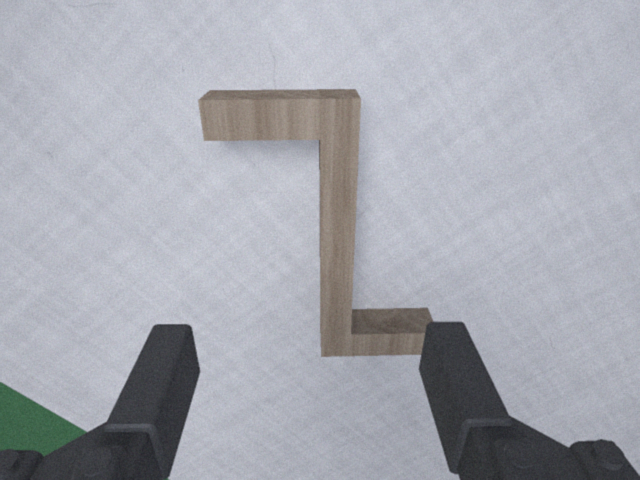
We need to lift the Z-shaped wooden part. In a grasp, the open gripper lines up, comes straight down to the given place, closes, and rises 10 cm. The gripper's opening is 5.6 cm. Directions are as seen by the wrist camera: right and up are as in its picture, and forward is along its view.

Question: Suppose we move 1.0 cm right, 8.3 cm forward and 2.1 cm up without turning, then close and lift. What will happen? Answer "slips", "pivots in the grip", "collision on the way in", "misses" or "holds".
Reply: misses

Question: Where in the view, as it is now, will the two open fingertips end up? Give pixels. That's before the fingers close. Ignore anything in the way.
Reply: [274, 253] and [398, 252]

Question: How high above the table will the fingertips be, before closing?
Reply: 2.7 cm

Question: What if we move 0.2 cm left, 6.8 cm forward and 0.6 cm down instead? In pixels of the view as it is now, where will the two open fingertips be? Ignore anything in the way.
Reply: [240, 320] and [375, 319]

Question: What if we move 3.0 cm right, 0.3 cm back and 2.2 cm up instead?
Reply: [319, 261] and [549, 260]

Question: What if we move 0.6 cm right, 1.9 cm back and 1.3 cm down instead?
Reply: [199, 441] and [476, 437]

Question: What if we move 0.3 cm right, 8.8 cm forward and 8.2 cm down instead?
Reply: [260, 476] and [380, 473]

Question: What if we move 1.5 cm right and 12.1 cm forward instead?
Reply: [291, 289] and [393, 289]

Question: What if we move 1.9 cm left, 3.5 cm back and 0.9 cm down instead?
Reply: [17, 460] and [361, 455]
